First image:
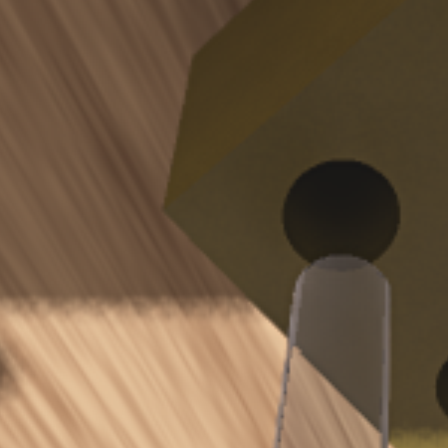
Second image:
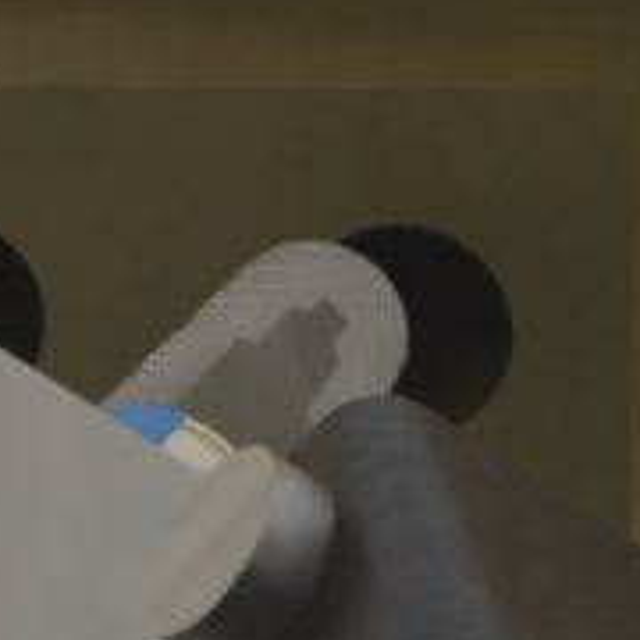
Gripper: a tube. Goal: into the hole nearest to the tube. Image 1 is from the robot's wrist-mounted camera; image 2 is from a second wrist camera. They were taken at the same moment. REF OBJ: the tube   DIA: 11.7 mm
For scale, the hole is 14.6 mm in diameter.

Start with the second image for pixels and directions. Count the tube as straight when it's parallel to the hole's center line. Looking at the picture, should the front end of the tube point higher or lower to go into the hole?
higher
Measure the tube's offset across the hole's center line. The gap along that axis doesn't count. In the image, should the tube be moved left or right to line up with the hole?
Right
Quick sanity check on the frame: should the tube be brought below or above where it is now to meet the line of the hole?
Below
